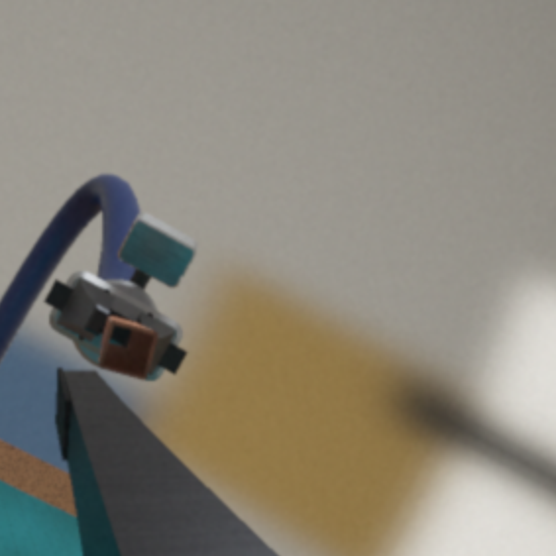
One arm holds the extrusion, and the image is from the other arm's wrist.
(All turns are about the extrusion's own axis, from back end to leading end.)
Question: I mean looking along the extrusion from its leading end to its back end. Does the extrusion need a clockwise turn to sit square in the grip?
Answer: Yes
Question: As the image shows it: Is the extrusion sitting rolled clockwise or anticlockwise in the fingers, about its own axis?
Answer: Anticlockwise
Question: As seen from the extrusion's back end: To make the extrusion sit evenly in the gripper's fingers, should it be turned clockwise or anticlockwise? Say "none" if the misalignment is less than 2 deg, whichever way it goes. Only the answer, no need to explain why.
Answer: Anticlockwise
